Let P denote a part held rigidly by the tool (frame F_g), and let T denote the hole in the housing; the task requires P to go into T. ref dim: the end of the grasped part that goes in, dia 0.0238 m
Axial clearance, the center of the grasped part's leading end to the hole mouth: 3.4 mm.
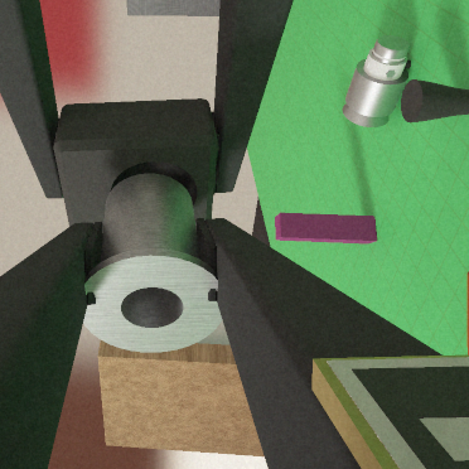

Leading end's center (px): x=148, y=208
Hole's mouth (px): x=153, y=194
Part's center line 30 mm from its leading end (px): x=151, y=296
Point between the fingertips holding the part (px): x=150, y=242
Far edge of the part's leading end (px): x=150, y=240
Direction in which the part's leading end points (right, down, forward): [0.01, -0.57, 0.82]
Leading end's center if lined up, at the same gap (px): x=154, y=203
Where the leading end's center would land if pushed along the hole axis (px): x=148, y=199
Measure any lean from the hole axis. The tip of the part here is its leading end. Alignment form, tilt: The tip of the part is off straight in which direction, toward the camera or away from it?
The tip is off straight by 5° away from the camera.
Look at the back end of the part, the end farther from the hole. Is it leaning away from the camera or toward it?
Toward it
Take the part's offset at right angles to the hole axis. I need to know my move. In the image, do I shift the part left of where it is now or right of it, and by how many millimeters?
Right of it, 1.5 mm
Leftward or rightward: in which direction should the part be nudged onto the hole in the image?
Rightward
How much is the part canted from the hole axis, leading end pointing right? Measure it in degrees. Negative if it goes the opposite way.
0
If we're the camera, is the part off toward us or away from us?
away from us
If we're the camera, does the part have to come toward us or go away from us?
toward us
